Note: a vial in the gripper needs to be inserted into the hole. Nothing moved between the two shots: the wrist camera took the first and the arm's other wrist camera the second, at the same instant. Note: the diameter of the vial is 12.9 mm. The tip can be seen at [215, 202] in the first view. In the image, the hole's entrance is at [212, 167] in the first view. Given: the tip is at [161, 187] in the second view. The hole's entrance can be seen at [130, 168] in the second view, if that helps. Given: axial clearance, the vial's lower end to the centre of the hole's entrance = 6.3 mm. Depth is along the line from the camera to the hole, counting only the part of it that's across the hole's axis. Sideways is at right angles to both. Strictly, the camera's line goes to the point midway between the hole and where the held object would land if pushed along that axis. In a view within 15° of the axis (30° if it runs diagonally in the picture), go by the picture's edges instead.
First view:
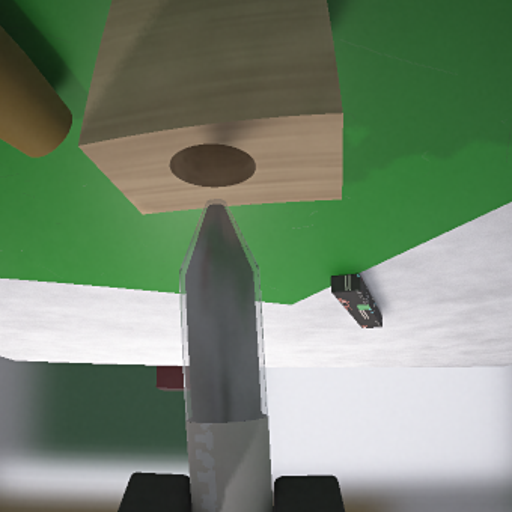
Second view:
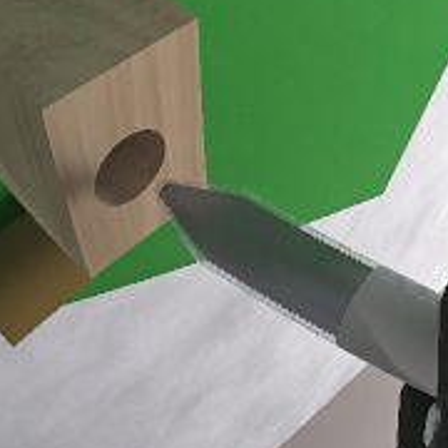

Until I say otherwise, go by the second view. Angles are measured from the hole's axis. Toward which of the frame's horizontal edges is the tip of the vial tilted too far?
Toward the bottom edge
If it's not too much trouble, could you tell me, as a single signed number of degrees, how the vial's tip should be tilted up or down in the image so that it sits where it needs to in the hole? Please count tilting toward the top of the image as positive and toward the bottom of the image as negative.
+7°
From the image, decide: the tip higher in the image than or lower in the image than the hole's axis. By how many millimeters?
1 mm higher
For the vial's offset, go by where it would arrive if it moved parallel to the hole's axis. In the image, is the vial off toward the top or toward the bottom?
Top
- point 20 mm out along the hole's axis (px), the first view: [209, 280]
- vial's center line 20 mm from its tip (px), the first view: [221, 322]
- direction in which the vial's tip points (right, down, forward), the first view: [-0.06, -1.00, 0.07]
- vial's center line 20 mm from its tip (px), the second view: [269, 254]
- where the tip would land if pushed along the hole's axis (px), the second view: [135, 163]
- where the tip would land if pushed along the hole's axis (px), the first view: [217, 169]
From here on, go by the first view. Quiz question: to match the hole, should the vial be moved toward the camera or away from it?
Toward it
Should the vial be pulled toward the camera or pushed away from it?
pulled
